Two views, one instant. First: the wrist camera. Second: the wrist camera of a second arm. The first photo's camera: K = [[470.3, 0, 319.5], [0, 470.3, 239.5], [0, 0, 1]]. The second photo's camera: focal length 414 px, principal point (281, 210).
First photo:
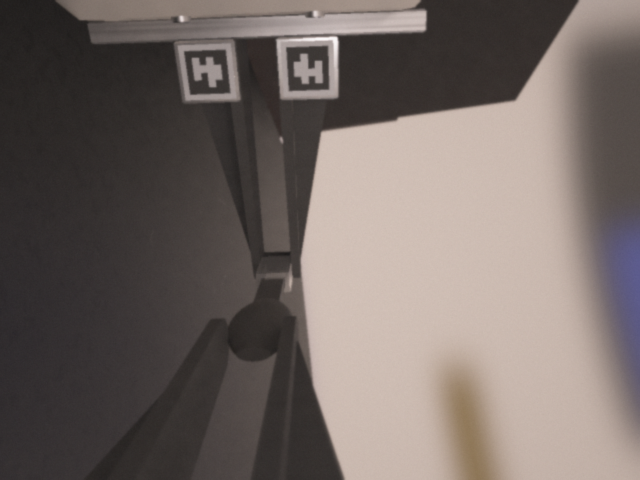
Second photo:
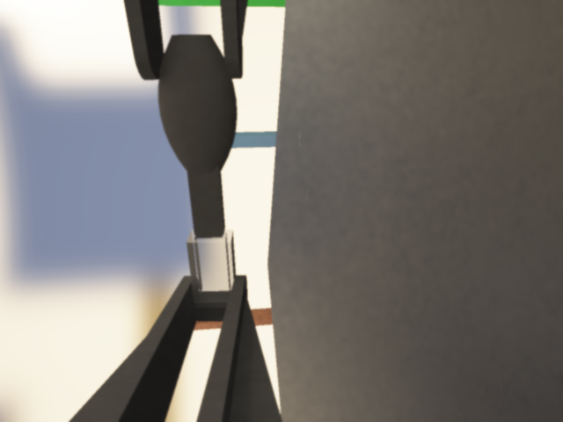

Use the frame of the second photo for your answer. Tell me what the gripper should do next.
It's lined up and straight, so push it straight in.
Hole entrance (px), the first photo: (273, 282)
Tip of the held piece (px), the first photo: (272, 283)
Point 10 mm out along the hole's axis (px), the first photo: (269, 294)
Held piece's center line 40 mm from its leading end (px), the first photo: (257, 340)
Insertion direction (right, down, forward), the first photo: [0.00, -0.27, 0.96]
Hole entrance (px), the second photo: (210, 235)
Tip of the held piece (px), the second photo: (210, 235)
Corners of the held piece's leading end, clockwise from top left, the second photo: (199, 233), (223, 232), (221, 237), (197, 238)
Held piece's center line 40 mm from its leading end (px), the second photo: (194, 71)
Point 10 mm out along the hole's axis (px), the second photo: (207, 199)
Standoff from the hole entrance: 0.2 mm
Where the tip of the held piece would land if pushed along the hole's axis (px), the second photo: (210, 235)
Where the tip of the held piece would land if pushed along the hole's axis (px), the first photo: (273, 282)
